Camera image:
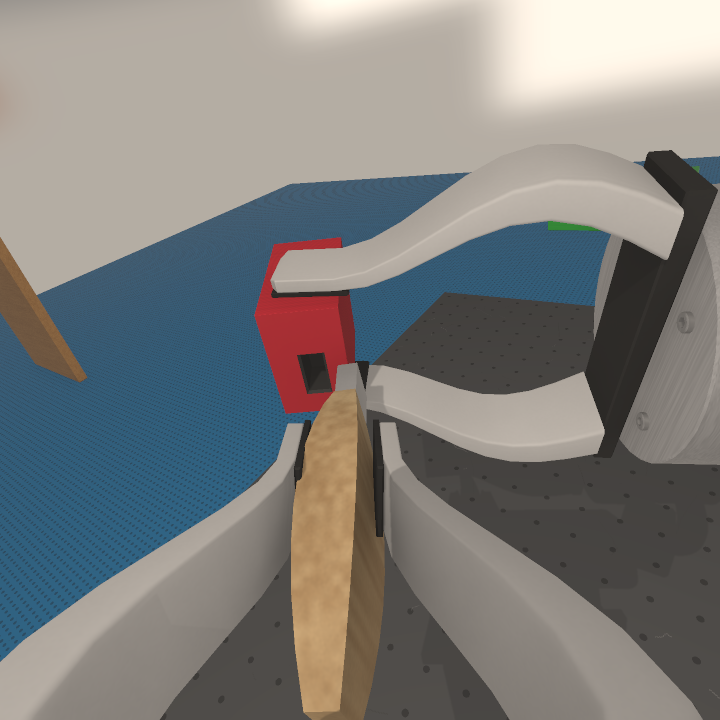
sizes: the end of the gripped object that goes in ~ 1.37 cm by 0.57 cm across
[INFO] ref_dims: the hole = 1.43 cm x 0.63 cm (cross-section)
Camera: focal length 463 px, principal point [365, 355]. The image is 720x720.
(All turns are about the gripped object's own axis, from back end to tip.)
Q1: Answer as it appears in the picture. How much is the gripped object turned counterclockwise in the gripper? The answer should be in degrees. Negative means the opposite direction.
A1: 12

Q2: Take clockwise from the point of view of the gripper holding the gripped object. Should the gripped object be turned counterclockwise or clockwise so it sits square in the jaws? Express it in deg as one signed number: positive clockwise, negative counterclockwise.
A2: 12

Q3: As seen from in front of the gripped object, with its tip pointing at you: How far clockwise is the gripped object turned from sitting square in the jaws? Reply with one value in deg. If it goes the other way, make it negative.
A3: 12
